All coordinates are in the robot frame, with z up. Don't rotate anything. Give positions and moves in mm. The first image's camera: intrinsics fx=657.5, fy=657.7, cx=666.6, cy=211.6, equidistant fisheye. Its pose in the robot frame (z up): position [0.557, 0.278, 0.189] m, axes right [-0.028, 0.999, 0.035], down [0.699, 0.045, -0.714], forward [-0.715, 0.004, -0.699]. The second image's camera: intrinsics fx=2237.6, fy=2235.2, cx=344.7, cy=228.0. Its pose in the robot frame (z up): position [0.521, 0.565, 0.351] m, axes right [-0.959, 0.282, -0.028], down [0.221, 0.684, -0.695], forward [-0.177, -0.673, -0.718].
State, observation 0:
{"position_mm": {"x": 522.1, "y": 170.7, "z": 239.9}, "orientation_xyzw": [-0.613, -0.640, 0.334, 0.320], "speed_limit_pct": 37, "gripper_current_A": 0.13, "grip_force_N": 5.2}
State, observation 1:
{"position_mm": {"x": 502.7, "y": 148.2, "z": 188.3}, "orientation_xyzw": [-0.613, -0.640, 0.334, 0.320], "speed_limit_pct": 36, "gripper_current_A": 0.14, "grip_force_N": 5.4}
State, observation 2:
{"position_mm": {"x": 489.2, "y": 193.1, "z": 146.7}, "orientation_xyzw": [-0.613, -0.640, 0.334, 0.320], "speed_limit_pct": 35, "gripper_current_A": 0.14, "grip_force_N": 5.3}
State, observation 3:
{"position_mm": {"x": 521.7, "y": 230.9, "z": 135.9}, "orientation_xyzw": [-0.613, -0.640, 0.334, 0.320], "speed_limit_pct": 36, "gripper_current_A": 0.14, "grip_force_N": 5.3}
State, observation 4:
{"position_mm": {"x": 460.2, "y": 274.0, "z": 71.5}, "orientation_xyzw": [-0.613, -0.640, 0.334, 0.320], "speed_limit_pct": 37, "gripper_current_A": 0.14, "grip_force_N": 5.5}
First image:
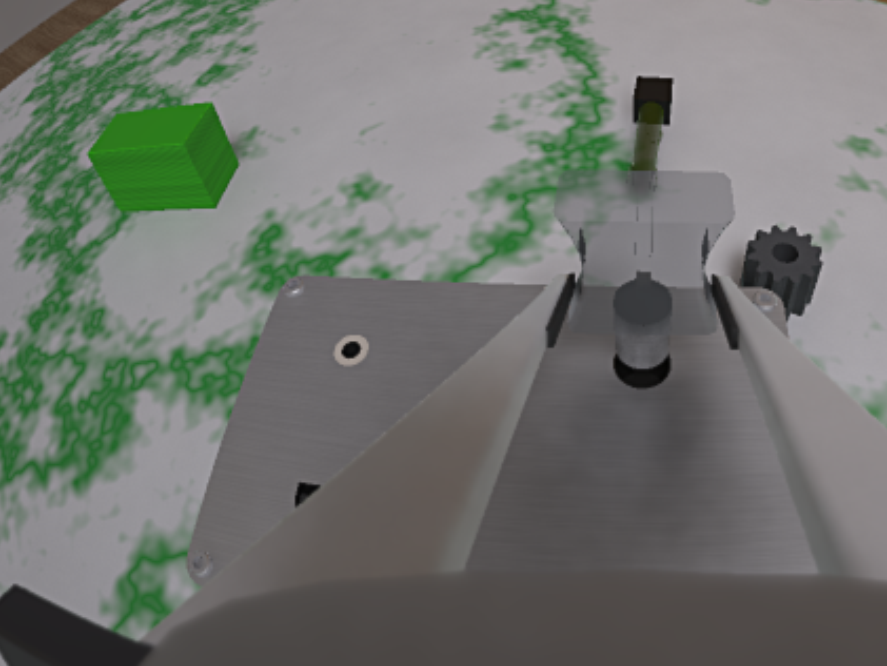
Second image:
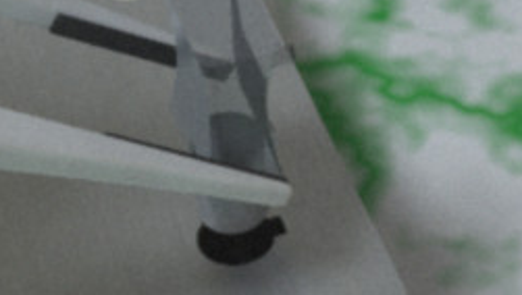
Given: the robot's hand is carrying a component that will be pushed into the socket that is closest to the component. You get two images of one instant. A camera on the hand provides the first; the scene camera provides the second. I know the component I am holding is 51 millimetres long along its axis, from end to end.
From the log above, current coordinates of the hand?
{"x": 460.2, "y": 274.0, "z": 71.5}
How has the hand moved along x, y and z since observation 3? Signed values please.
{"x": -61.5, "y": 43.1, "z": -64.4}
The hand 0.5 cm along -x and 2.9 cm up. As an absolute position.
{"x": 455.2, "y": 274.0, "z": 100.5}
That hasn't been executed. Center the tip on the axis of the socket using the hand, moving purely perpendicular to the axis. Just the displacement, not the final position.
{"x": 0.0, "y": 0.0, "z": 0.0}
